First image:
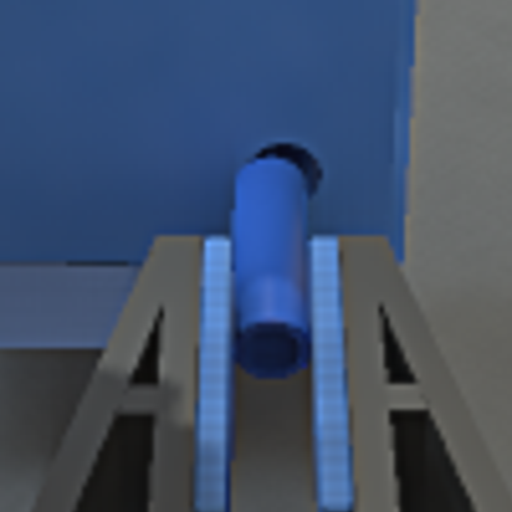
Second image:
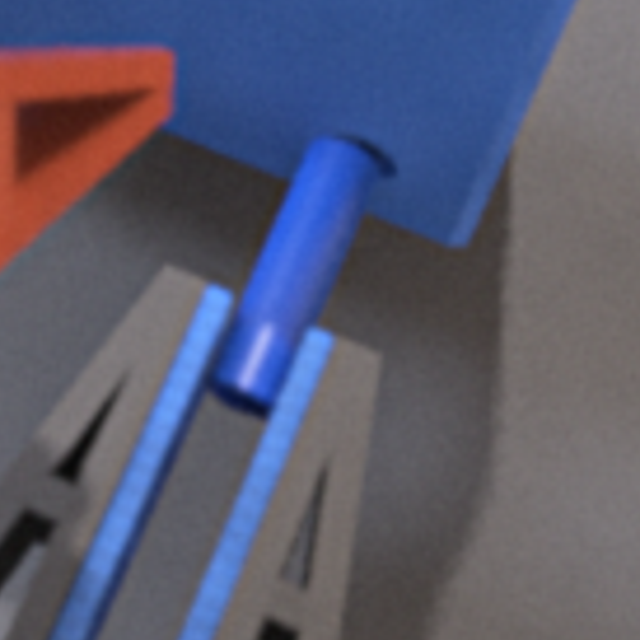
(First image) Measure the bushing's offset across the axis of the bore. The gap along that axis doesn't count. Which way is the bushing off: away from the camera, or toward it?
away
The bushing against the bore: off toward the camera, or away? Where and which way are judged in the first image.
away
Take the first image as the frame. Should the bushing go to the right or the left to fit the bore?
It should go to the right.
